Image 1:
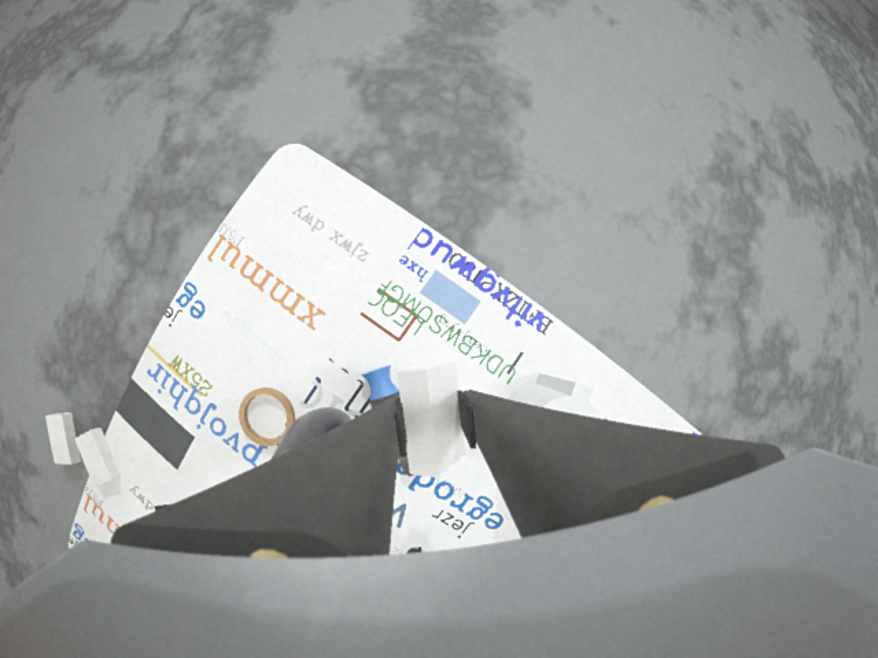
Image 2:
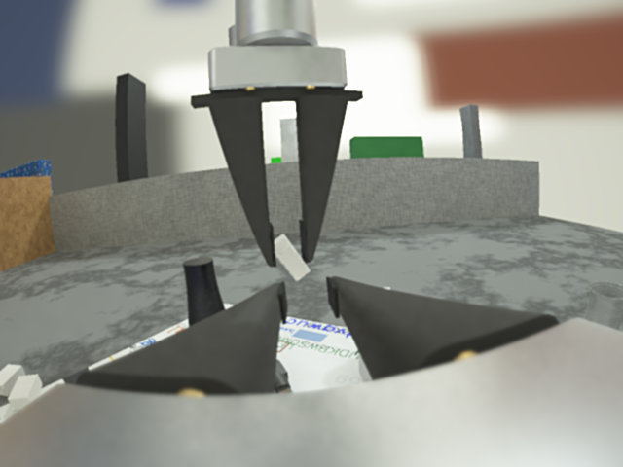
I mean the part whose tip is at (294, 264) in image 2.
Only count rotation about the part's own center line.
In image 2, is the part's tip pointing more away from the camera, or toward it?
Toward
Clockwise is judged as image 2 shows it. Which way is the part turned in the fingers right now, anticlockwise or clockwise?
Anticlockwise
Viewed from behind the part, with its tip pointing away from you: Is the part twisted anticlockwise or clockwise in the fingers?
Clockwise
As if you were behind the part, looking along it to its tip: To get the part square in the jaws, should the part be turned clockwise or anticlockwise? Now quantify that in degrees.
Anticlockwise, 32 degrees
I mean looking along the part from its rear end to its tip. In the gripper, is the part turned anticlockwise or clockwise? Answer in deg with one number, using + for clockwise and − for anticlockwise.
32
